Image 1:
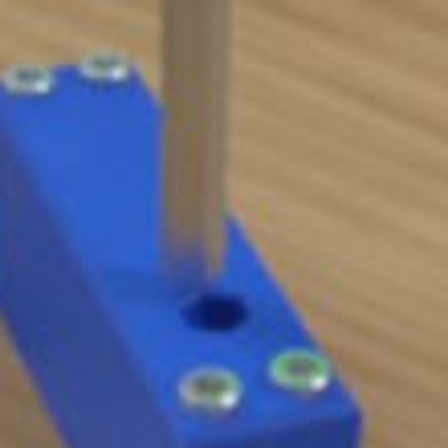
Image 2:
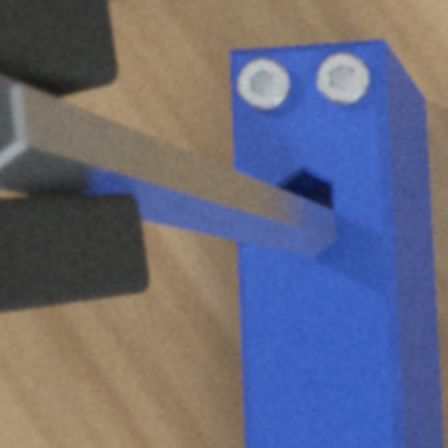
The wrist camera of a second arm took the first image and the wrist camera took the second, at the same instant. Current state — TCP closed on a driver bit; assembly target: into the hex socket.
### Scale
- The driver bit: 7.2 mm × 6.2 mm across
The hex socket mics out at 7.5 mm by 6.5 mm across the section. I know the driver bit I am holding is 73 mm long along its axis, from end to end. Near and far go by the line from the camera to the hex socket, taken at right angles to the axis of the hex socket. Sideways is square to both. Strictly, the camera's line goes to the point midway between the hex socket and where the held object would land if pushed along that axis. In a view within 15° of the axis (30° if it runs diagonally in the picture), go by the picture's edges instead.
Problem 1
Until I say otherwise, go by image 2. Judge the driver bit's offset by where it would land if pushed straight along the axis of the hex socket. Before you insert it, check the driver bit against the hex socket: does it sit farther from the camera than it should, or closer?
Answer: Closer
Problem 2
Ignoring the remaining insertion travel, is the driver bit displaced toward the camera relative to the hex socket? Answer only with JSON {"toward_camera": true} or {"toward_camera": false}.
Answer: {"toward_camera": true}
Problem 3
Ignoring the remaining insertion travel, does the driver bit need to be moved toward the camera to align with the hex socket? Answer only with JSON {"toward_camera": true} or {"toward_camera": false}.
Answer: {"toward_camera": false}
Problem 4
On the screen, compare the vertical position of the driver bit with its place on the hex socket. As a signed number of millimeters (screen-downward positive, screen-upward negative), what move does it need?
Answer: -2.8 mm
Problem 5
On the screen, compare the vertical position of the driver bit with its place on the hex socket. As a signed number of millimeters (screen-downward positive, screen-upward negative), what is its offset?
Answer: +2.8 mm
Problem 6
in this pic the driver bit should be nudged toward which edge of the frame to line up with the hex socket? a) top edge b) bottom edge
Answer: a
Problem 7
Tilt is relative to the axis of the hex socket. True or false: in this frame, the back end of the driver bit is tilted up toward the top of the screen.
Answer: False
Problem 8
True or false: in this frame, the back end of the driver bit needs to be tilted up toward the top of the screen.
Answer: True
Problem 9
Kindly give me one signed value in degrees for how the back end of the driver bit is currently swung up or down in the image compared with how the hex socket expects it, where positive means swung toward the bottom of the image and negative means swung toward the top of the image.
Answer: +1.9°
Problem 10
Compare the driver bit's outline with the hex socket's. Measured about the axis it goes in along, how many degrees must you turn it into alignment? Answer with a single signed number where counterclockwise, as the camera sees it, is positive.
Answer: -3.9 degrees
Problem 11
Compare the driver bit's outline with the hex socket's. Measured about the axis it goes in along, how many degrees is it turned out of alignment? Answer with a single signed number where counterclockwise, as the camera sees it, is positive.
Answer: +3.9 degrees
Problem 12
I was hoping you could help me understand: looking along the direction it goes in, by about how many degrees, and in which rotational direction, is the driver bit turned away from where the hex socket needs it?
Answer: 3.9° counterclockwise
